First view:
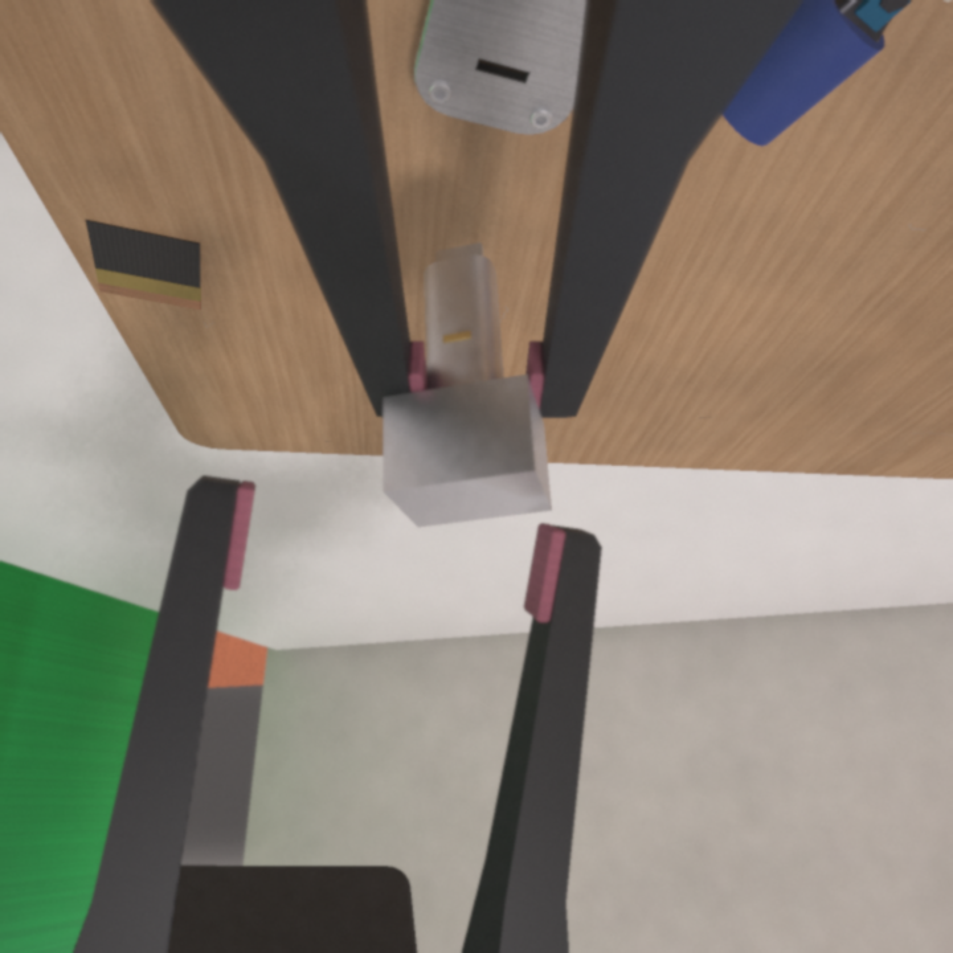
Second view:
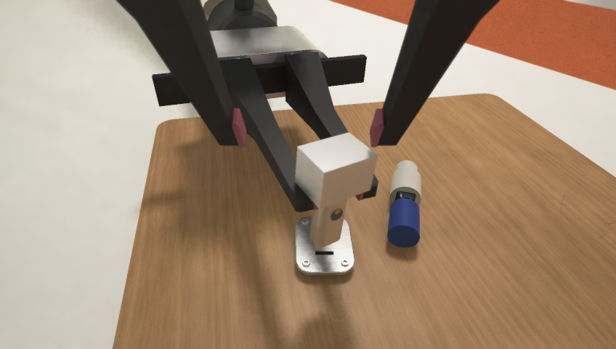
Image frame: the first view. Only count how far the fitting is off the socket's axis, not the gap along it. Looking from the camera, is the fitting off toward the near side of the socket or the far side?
Far side
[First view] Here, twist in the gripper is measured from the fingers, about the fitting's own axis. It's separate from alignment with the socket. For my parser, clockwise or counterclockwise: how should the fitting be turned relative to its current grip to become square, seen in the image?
clockwise
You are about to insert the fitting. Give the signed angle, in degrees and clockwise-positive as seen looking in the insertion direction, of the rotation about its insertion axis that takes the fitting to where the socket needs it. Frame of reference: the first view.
+30°
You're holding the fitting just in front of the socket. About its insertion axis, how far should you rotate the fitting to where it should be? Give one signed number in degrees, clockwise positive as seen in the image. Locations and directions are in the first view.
+30°
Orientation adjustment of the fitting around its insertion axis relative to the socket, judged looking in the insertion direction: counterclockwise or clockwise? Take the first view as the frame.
clockwise
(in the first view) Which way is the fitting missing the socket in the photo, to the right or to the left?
It's missing it to the left.
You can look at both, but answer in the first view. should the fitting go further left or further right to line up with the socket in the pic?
further right
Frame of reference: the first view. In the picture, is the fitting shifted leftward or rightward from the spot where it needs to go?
It's shifted leftward.
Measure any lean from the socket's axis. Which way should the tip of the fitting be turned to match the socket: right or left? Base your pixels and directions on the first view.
Right
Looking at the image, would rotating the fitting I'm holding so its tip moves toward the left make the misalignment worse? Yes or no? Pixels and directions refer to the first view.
Yes
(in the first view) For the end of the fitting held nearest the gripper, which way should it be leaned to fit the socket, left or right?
left
